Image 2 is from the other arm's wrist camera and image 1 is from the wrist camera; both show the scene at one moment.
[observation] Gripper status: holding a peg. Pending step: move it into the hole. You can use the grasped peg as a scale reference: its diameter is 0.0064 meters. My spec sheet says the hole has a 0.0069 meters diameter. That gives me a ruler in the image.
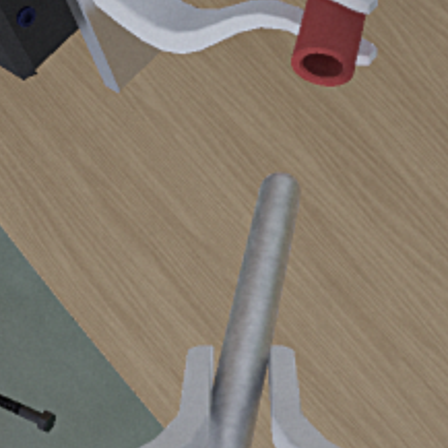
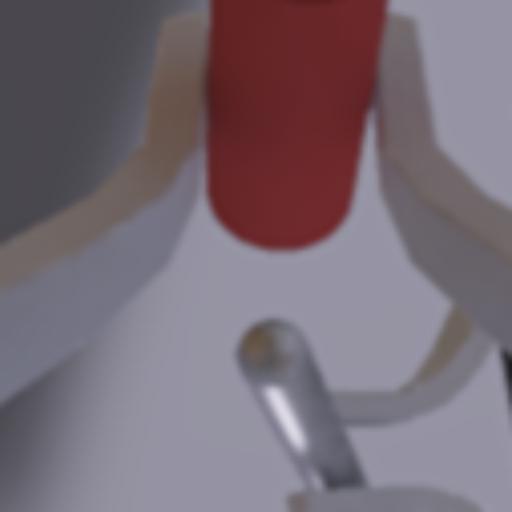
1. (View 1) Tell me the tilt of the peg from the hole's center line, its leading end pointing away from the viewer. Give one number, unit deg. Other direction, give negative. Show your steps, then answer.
If it were straight, the peg would be seen about 63° from end-on
It's seen about 50° from end-on
Its back end leans 63 - 50 = 13° toward the viewer, so its leading end points away from the viewer
Answer: 13
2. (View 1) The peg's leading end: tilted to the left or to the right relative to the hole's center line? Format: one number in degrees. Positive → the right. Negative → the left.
-1
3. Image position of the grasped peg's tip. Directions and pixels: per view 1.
[283, 177]
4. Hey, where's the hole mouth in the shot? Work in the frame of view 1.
[322, 67]
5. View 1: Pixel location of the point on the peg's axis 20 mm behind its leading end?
[259, 286]
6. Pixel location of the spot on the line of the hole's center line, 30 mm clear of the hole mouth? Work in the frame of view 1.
[284, 227]
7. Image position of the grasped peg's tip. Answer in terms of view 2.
[267, 342]
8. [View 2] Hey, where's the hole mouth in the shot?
[280, 187]
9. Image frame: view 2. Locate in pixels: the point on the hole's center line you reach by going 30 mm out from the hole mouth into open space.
[262, 362]
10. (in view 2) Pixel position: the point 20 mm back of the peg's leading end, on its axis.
[304, 417]
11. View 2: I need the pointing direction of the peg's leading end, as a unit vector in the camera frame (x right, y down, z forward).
[-0.16, -0.59, -0.79]
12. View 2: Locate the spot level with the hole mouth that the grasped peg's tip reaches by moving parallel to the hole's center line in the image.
[280, 210]
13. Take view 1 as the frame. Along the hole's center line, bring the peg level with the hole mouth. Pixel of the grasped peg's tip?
[310, 65]
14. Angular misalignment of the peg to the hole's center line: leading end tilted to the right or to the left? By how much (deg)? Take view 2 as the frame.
Left, 12°
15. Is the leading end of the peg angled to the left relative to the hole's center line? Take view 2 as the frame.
Yes
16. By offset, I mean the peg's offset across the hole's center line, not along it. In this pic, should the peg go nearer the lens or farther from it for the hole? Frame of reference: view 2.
Farther
